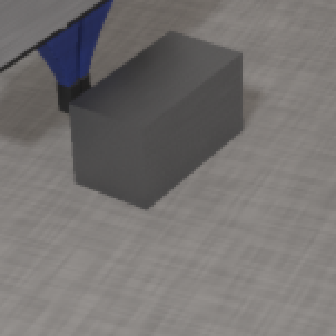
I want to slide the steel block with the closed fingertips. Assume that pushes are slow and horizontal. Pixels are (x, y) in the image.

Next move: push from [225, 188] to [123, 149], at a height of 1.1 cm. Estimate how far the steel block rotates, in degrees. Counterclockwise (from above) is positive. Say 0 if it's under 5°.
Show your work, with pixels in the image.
In the image, it goes mostly left.
The center of mass is at [159, 117]. Projected to the push's height, it's at [160, 135].
The push's line passes below the center of mass.
Pushing left, below the center of mass, turns it clockwise.
Answer: -26
